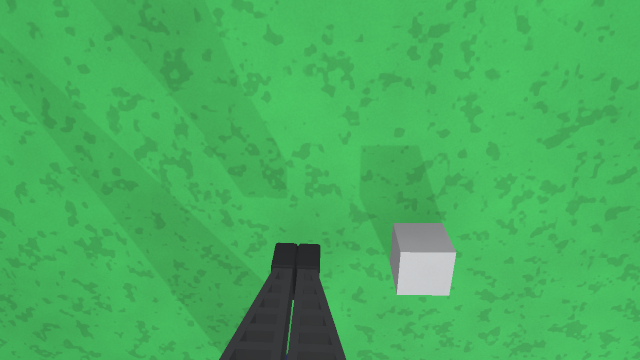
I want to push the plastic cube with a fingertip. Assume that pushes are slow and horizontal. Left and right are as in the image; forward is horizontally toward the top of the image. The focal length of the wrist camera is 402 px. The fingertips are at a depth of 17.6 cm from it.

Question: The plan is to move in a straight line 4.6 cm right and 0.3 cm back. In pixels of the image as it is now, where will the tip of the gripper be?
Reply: [404, 266]

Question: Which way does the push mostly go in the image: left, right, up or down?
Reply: right

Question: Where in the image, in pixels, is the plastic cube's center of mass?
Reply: [420, 258]

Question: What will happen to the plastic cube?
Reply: It slides along with almost no turn.

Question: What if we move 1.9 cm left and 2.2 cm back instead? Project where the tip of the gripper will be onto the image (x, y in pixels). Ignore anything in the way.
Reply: [258, 297]

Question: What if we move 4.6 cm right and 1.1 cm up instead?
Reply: [407, 278]
